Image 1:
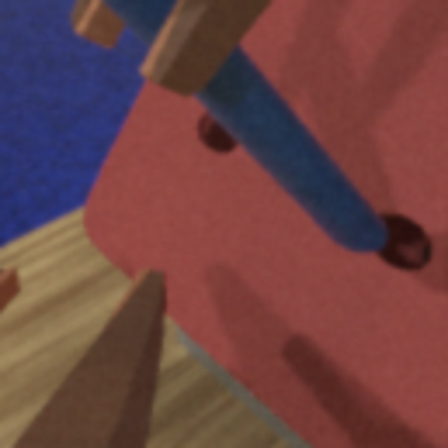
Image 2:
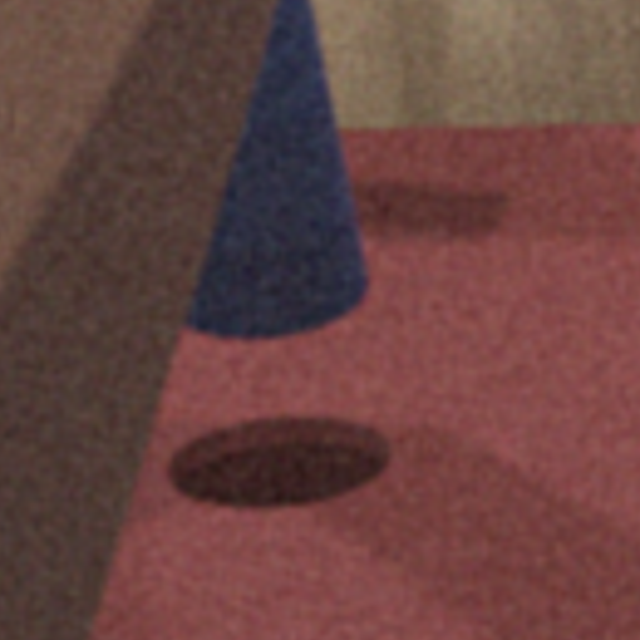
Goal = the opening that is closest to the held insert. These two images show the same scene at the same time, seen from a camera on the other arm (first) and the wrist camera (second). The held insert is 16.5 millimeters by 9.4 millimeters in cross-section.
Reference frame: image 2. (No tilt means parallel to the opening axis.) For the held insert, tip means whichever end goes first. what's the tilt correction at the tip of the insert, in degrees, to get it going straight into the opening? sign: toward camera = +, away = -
+16°
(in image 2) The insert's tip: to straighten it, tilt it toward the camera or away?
Toward, by 16°.
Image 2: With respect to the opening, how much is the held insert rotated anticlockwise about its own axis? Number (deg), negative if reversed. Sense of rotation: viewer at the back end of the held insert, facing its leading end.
-1
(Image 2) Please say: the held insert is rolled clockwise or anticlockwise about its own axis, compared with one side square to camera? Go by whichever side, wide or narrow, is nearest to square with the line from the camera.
clockwise
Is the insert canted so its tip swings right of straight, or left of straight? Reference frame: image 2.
Right
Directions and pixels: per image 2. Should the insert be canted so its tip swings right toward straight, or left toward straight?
Left
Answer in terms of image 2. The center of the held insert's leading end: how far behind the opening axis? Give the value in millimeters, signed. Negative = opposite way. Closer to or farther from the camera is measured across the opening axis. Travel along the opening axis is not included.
0.2
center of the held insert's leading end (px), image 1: [352, 225]
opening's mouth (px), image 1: [398, 241]
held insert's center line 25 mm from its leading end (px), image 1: [290, 154]
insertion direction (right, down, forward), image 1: [0.56, 0.23, 0.80]
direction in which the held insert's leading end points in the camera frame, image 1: [0.41, 0.47, 0.78]
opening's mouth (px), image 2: [280, 461]
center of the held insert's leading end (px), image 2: [263, 288]
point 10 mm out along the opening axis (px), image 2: [269, 356]
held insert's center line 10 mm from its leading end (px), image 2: [243, 205]
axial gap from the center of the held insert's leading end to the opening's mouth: 16.1 mm
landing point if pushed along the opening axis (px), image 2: [282, 458]
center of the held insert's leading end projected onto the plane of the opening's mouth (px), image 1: [397, 242]
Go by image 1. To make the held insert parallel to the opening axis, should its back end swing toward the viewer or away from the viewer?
away
